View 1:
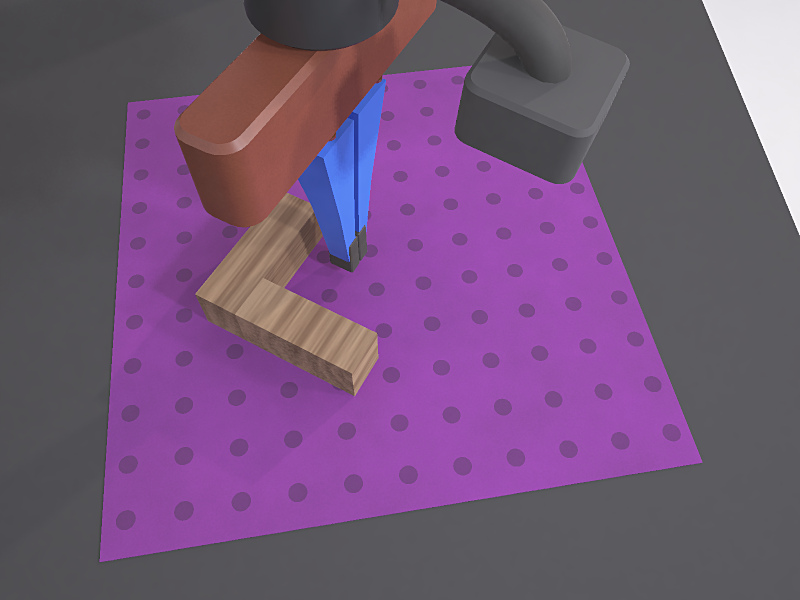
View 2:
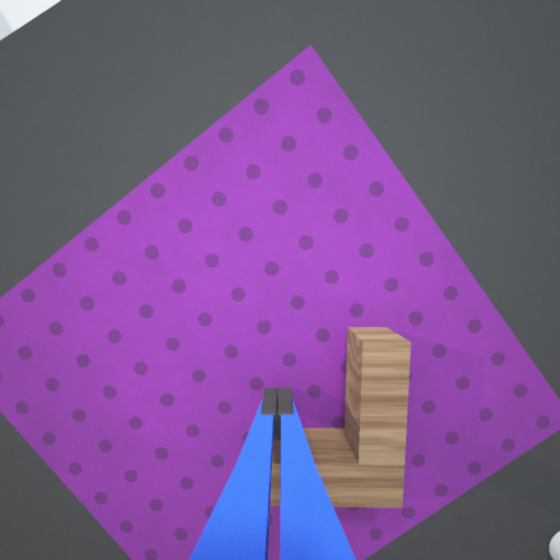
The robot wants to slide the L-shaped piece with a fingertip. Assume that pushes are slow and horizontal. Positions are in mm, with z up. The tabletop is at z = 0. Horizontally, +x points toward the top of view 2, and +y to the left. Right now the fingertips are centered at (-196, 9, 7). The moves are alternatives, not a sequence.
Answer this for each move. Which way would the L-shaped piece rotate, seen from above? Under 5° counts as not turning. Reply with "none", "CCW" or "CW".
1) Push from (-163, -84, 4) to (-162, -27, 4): CCW
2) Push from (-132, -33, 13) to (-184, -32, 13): none
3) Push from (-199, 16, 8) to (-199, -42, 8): CW
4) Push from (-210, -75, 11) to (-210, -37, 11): none
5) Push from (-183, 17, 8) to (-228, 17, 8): CCW
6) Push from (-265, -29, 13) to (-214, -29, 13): none
